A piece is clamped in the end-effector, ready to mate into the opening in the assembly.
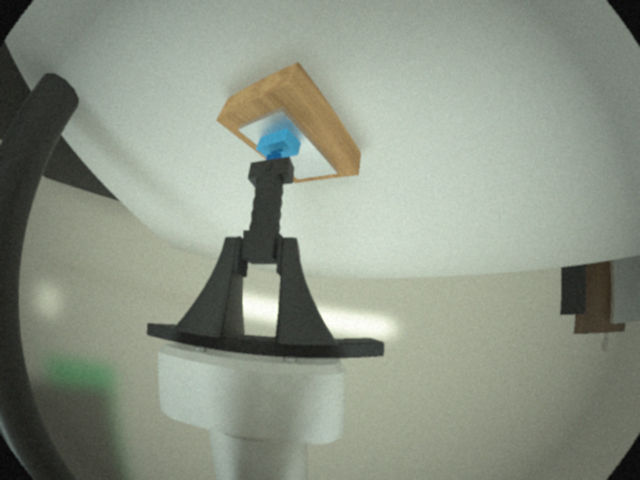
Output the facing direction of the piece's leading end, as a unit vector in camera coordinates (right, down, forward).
[0.01, -0.94, 0.33]
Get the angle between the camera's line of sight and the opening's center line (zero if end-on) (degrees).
57°
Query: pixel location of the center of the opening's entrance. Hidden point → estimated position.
(276, 151)
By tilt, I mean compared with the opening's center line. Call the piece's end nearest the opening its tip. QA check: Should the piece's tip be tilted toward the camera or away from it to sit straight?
The tip should be tilted 8° toward the camera.
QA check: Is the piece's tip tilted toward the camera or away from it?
The tip is tilted 8° away from the camera.
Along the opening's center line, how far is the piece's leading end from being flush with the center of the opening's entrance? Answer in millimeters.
3 mm
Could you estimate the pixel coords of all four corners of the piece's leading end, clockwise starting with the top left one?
(267, 154), (280, 152), (281, 154), (268, 156)
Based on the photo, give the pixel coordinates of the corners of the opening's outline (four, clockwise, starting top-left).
(269, 152), (281, 148), (284, 151), (272, 154)
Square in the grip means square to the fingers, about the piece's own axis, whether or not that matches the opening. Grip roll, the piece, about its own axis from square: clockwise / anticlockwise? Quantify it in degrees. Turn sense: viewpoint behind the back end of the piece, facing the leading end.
Can't tell exactly from this view: probably between 8° clockwise and 23° anticlockwise. A closer look or another angle would help.
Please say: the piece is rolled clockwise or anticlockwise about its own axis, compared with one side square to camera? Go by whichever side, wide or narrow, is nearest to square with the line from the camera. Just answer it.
anticlockwise
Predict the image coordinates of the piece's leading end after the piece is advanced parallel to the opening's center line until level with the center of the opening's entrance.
(275, 150)
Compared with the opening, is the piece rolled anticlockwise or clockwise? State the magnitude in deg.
Hard to tell from this view: probably between 28° clockwise and 2° anticlockwise. A closer look or another angle would help.
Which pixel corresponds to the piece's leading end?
(274, 154)
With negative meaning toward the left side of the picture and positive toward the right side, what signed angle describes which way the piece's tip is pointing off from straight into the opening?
-6°
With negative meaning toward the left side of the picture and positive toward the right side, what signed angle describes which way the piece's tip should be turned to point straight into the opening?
+6°
